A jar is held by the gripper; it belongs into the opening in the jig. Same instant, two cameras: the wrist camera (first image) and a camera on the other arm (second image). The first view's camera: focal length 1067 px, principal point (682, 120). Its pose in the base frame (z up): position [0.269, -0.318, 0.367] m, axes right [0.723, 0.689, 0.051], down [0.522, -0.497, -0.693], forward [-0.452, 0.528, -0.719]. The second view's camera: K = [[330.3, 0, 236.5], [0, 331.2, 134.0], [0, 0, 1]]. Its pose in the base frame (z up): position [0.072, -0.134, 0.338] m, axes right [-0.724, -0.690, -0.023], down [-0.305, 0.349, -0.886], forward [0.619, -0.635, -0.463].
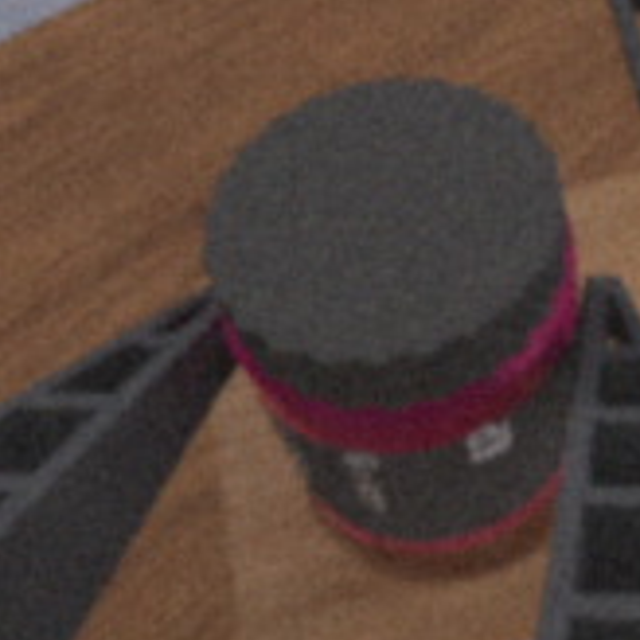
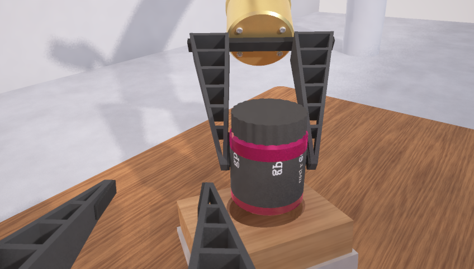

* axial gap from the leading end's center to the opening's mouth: 6.8 mm
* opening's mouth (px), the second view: (265, 204)
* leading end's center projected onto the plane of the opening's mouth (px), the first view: (447, 428)
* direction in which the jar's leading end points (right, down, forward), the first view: [-0.04, 0.66, 0.75]
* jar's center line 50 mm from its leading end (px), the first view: (398, 249)
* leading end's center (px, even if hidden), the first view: (445, 415)
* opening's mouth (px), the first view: (455, 425)
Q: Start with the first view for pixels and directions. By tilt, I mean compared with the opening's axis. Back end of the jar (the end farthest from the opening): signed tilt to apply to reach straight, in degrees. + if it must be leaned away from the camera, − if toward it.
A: -7°
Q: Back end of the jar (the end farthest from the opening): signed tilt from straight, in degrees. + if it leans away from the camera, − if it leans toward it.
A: 7°
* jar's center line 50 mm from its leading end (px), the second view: (268, 126)
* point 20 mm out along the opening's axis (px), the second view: (263, 177)
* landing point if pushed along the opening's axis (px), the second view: (267, 203)
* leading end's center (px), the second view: (266, 194)
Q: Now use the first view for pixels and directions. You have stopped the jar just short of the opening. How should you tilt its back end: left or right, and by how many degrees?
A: Right, 2°
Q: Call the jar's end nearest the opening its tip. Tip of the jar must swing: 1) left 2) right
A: 1
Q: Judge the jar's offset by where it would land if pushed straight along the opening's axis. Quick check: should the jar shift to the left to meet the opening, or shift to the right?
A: It should shift to the right.
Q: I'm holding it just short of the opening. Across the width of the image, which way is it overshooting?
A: To the left.
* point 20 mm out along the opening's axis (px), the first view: (446, 382)
